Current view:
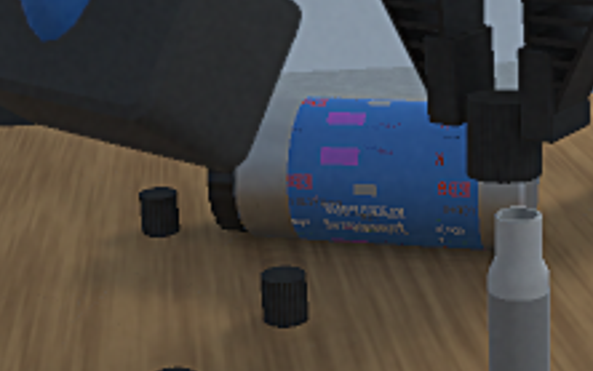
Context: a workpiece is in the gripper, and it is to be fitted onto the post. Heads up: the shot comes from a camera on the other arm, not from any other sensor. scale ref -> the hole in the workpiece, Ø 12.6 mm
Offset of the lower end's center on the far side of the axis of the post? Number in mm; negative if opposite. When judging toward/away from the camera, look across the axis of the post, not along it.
2.2
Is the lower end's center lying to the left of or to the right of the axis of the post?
Left
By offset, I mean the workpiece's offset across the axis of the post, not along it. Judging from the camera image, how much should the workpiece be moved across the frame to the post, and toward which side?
3.5 mm toward the right
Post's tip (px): (518, 214)
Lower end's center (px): (503, 173)
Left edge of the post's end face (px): (495, 214)
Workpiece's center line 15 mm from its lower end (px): (504, 109)
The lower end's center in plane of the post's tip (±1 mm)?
No
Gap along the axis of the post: 9.1 mm
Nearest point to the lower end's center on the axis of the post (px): (518, 176)
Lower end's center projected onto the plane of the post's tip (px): (503, 211)
